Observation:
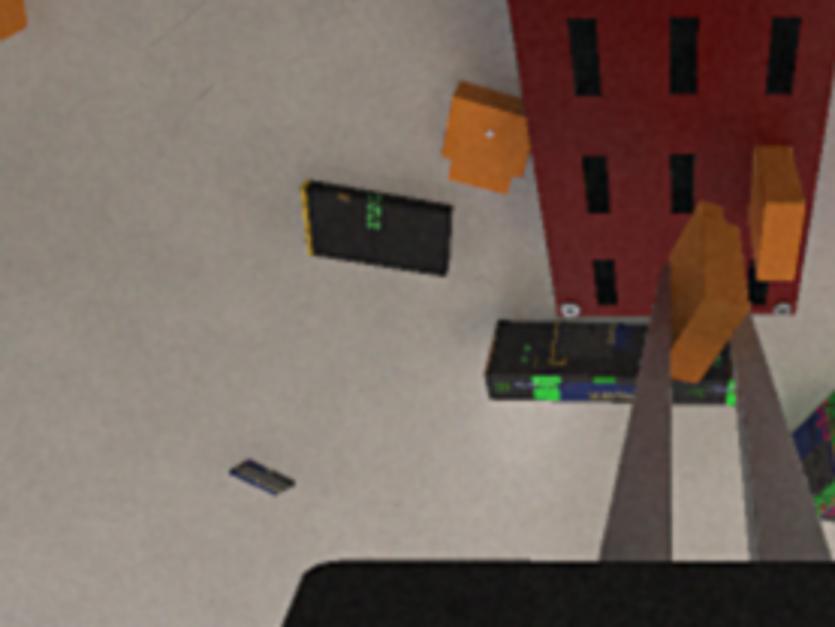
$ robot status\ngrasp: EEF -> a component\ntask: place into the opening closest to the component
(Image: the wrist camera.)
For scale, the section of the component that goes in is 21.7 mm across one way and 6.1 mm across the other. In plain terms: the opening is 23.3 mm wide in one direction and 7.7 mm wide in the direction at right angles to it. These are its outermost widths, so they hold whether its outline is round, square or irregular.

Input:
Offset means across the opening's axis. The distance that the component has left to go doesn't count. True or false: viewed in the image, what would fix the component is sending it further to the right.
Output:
False

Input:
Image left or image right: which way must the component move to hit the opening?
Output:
Image left

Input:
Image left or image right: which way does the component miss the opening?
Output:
Image right

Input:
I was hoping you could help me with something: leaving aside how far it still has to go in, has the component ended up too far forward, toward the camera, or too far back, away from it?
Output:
forward

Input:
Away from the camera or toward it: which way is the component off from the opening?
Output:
toward

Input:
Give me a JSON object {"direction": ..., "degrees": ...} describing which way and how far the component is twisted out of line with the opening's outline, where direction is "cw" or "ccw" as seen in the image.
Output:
{"direction": "cw", "degrees": 22}

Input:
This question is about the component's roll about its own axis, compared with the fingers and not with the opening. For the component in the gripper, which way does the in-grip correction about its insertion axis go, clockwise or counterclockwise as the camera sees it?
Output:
counterclockwise

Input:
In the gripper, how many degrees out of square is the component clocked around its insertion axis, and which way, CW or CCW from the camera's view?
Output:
22° CW
